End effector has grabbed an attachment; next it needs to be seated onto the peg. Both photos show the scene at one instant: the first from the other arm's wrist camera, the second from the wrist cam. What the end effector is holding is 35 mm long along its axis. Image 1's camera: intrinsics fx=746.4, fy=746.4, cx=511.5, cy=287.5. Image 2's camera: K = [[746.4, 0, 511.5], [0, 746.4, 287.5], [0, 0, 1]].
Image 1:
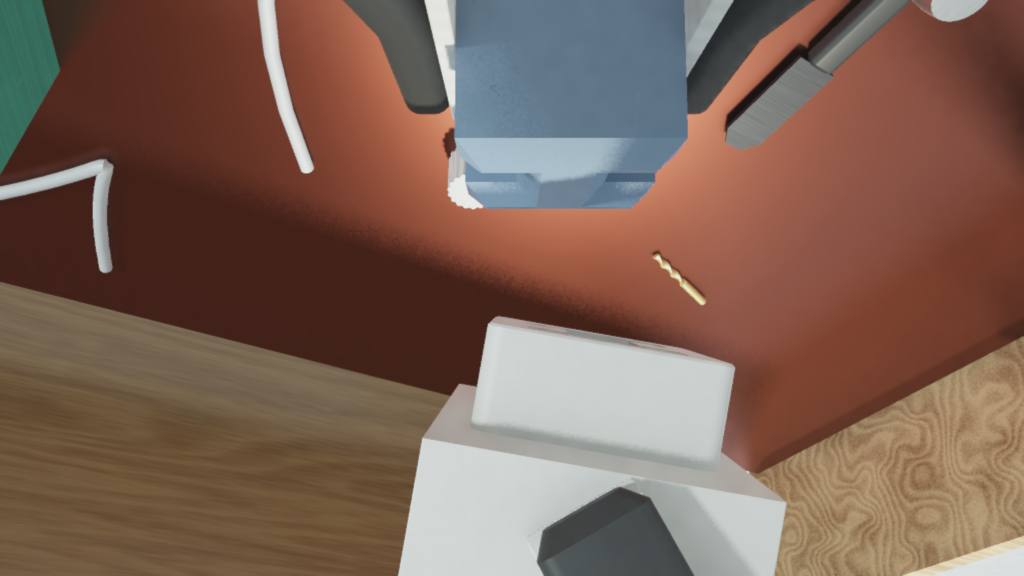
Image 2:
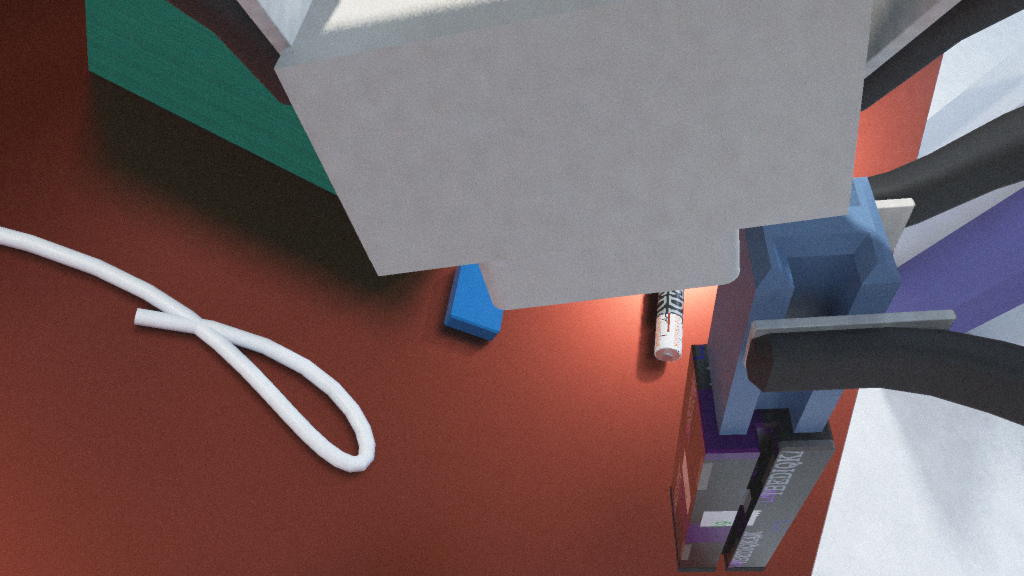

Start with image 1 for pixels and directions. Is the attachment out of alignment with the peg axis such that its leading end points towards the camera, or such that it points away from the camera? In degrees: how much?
5° towards
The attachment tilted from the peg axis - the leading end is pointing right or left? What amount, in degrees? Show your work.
Leading end at (599, 337)
20 mm back along its center line: (572, 495)
If it were straight, that would be at (602, 501)
The difference has a component of 29.6 px left
At about 8.14 px/mm, that's 29.6 / 8.14 = 3.6 mm
Its tail end leans asin(3.6 / 20) = 10° that way, so its leading end points right
So: 10° right
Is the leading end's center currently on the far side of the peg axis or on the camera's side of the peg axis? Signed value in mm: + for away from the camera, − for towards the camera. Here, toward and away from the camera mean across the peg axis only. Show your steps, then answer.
Image 1: leading end at (599, 337), peg at (563, 191)
Image 2: leading end at (608, 217), peg at (816, 221)
Let g be the gap along the axis, d the offset away from image 1's camera, and s the offset to the right in image 1
s ≈ 3.6 mm
In image 1 it looks 18.2 mm out along the axis: 0.97 g + 0.24 d - 0.01 s = 18.2
In image 2 it looks -22.8 mm across the axis (right is positive): -0.86 d + 0.5 s = -22.8
Solving: g = 11.7 mm, d = 28.6 mm
So: +28.6
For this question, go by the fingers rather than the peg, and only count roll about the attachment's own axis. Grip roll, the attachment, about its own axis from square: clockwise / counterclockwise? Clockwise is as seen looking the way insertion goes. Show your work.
Across its leading end, its midline runs from (492, 318) to (707, 356)
Square in the fingers, that would run from (492, 318) to (708, 356)
So it's rolled about 2° clockwise
So: clockwise
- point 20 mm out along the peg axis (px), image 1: (565, 417)
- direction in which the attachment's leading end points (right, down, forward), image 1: [0.17, -0.99, 0.01]
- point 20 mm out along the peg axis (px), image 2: (853, 110)
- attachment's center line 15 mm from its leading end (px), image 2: (589, 112)
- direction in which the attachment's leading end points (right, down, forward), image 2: [0.22, 0.68, 0.70]
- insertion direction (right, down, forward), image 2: [0.13, 0.56, 0.82]
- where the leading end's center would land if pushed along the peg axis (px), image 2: (609, 272)
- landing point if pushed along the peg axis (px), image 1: (598, 245)
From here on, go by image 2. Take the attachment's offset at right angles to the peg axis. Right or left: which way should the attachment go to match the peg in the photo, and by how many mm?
Right, 25.6 mm
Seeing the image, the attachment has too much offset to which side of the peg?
The left
